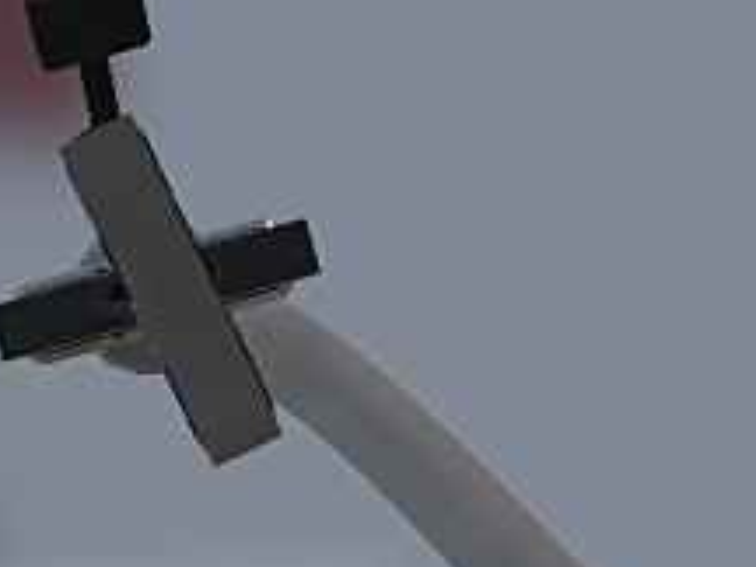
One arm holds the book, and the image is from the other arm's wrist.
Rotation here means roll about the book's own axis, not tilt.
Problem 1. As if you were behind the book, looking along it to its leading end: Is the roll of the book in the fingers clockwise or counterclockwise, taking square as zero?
Clockwise
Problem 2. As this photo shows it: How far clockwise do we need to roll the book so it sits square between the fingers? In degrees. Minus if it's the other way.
11
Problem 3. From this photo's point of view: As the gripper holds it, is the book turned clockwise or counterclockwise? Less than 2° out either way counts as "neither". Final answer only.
Counterclockwise
